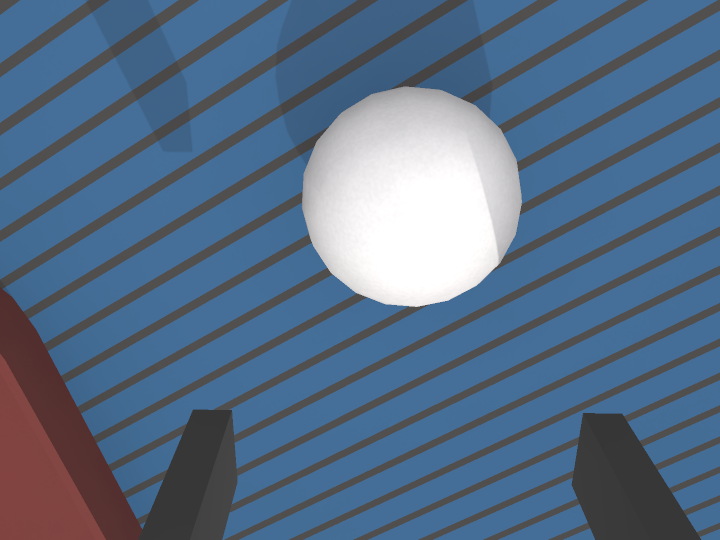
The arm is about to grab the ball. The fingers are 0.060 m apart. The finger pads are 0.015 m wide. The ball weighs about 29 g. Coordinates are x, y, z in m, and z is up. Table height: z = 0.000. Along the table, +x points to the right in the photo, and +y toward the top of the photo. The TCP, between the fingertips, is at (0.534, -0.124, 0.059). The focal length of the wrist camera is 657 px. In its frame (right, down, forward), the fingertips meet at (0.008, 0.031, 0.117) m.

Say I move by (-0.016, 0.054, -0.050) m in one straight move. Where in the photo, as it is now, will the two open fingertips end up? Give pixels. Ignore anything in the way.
(185, 92) and (461, 94)

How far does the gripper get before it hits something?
About 0.040 m
